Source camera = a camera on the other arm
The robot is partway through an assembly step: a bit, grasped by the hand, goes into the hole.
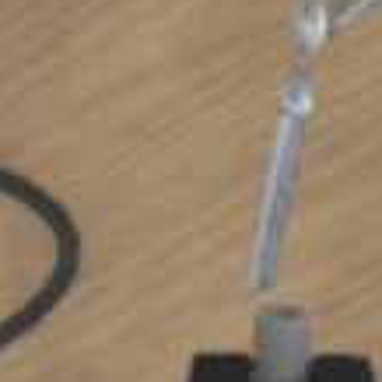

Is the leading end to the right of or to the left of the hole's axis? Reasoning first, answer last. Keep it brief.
Leading end at (257,285), hole at (283,312)
Gap along the axis ≈ 4.6 mm
Pushed straight in, it lands at (257,315)
Its miss has a component of 26.5 px to the left
Scale that way ≈ 6.81 px/mm
Offset = 26.5 / 6.81 = 3.9 mm
=> left

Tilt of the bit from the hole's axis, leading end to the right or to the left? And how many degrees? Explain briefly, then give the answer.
Leading end at (257,285)
30 mm back along its center line: (299,81)
If it were straight, that would be at (262,75)
The difference has a component of 36.8 px to the right
At about 7.57 px/mm, that's 36.8 / 7.57 = 4.9 mm
Its rear end leans asin(4.9 / 30) = 9° that way, so its leading end points to the left
=> left, 9°
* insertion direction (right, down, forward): [-0.01, 0.90, 0.44]
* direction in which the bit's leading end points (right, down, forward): [-0.17, 0.85, 0.50]
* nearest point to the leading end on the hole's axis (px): (284,283)
